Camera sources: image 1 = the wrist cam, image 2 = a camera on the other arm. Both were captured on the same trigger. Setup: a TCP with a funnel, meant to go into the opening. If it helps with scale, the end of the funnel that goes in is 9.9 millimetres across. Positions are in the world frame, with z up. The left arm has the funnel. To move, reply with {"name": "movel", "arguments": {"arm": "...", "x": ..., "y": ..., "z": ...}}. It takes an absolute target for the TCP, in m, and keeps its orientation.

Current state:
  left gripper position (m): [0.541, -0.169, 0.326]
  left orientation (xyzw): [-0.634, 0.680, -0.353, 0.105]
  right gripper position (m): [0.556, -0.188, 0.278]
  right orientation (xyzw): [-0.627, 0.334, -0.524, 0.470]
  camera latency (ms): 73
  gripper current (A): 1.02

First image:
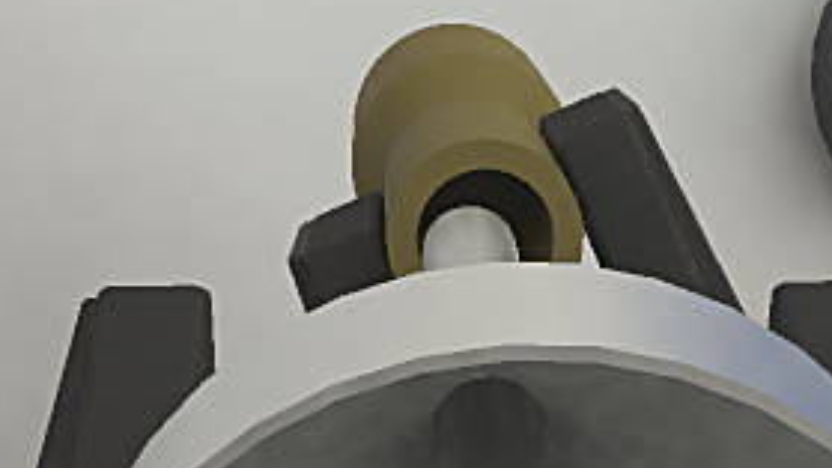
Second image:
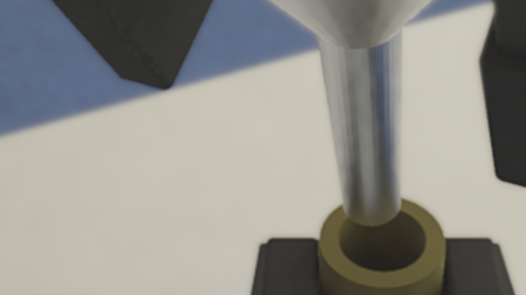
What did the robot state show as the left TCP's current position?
[0.541, -0.169, 0.326]
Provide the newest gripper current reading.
1.02 A
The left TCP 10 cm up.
{"name": "movel", "arguments": {"arm": "left", "x": 0.541, "y": -0.169, "z": 0.426}}
